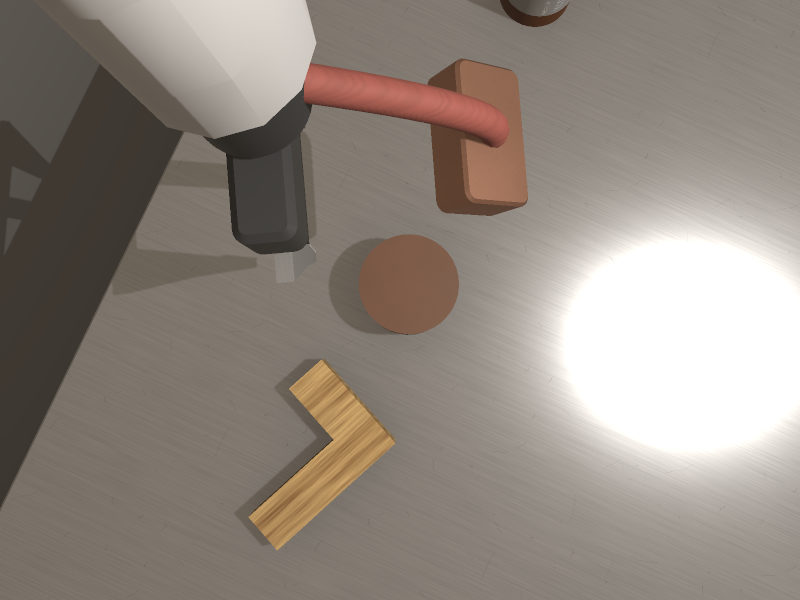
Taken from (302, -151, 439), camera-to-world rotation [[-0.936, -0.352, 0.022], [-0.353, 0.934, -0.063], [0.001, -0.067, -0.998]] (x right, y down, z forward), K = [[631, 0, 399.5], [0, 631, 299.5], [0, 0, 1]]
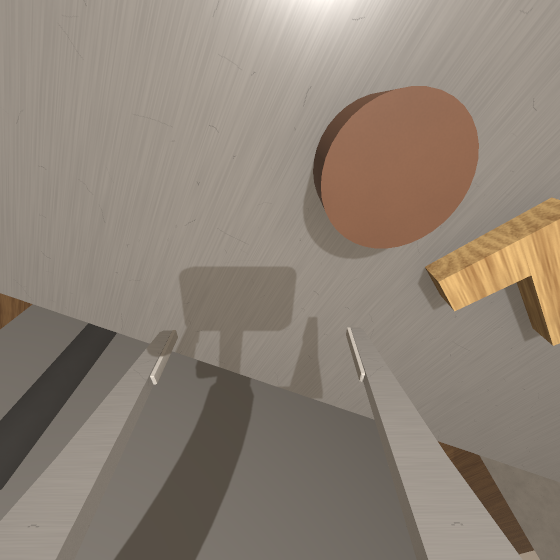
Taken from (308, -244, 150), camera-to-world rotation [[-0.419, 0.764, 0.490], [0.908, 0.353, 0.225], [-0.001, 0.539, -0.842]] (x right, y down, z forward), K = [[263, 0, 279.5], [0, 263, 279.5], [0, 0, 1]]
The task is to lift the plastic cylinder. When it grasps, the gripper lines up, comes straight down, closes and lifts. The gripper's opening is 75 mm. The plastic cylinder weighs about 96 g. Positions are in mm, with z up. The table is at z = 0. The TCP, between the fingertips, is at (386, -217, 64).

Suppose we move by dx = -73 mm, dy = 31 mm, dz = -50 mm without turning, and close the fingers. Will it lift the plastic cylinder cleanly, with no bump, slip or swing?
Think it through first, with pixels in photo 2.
Open fingertips: (305, 182) and (457, 179)
Their height above the table: 14 mm
Way in: clear.
The fingers overlap it by 18 mm from their tips.
Width at the pads: 64 mm
Once gripped, the pads press on it about 5° from head-on.
Weight: about 96 g
Center of mass: (384, 172), 5 mm horizontally from the middle of where it's gripped
The pads can hold that.
Answer: Yes.
